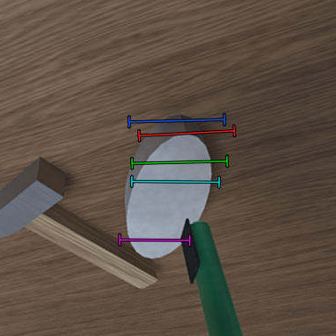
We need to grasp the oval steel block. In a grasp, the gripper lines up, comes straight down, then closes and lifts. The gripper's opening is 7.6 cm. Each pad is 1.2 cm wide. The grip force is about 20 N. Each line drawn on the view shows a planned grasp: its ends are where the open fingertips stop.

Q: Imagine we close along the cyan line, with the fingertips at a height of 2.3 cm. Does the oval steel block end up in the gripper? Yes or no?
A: No
